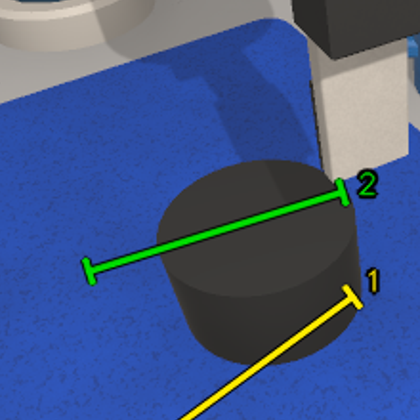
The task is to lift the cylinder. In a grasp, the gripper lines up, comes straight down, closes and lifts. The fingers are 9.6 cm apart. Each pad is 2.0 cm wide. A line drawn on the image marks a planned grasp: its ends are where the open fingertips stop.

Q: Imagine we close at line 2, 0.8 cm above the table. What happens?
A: It slips out as the fingers close.
